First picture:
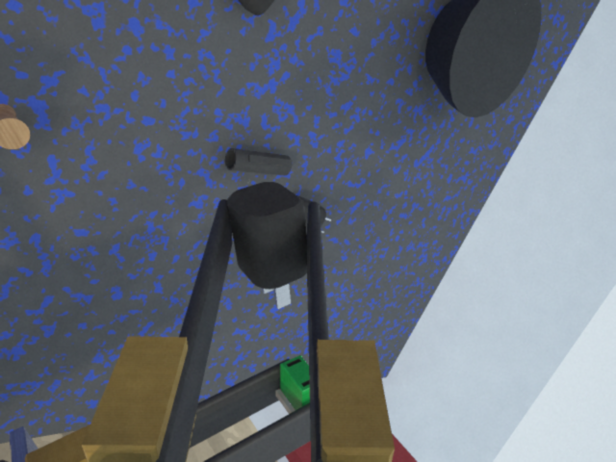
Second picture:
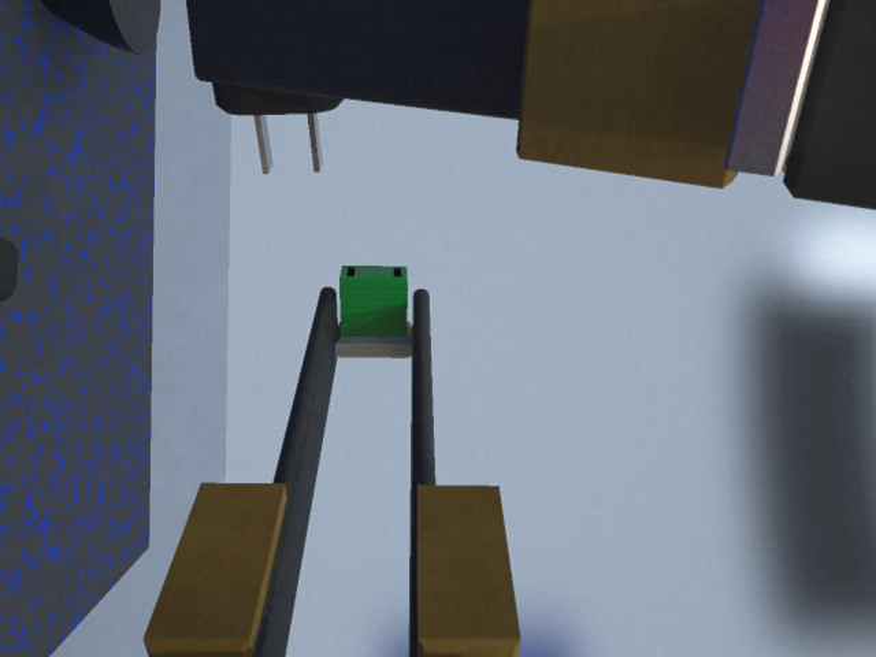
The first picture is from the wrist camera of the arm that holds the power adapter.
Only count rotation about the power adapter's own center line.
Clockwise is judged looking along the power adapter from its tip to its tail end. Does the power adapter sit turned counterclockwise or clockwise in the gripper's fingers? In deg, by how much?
31° clockwise
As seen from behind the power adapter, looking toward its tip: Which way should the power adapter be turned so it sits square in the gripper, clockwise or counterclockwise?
clockwise
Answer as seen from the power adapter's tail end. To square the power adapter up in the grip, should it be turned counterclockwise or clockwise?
clockwise
